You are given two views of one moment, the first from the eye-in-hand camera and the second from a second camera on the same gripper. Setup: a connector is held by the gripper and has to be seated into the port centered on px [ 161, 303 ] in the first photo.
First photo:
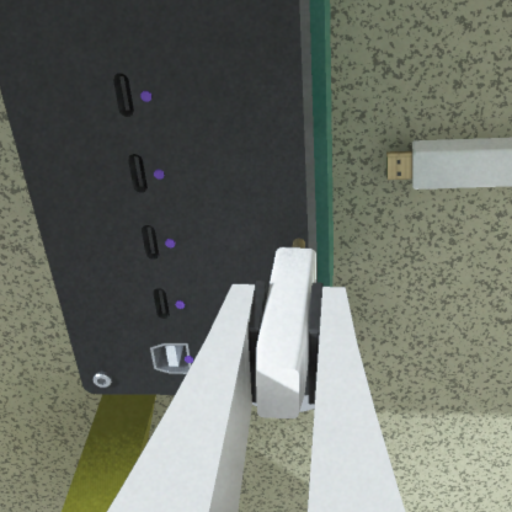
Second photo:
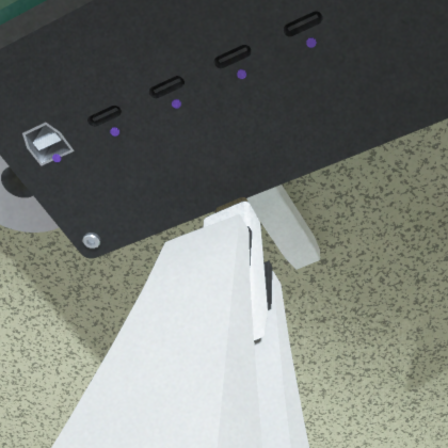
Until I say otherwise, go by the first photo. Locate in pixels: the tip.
(299, 255)

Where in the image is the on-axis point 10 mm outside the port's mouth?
(152, 333)

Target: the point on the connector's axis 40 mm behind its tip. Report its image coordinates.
(281, 372)

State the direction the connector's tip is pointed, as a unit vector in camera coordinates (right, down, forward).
[0.02, -0.53, 0.85]

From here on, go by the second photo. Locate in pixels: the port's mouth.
(104, 116)

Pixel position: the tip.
(231, 205)

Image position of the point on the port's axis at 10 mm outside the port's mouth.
(94, 137)

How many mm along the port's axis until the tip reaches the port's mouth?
4 mm

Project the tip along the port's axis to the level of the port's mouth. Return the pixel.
(233, 197)

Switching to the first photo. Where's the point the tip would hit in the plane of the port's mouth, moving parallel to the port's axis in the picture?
(300, 245)

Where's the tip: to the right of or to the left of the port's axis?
Right

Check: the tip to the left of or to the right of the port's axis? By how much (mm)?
Right, 26 mm

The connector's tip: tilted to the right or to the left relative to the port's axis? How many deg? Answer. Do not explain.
Right, 2.2°

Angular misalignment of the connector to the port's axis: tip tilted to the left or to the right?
Right

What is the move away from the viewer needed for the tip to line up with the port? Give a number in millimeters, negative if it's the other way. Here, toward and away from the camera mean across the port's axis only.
+23

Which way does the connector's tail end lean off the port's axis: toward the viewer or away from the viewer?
Toward

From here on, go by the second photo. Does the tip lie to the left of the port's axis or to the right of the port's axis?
Right

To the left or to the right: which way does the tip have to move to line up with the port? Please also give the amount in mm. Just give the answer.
Left, 34 mm

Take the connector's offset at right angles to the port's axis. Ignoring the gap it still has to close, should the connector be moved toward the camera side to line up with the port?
Yes

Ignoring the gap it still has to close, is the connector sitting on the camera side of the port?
No
